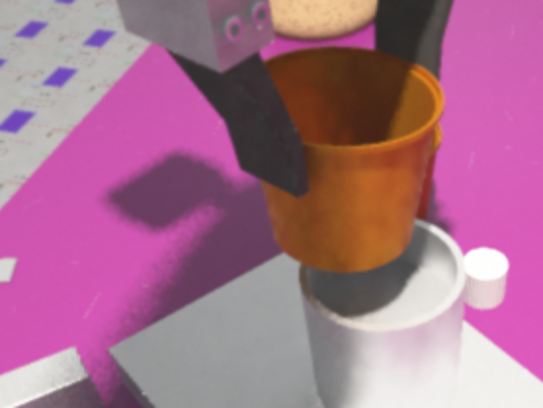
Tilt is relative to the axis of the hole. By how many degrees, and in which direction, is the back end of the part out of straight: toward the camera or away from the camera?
2.9°, away from the camera
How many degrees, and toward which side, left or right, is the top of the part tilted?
4.0 degrees, right
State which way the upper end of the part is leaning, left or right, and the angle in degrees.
Right, 4.0 degrees
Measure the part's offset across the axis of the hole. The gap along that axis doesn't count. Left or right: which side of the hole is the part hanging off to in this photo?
left
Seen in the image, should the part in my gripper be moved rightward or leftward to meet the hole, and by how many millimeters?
Rightward, 12.3 mm
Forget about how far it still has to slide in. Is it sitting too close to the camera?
No
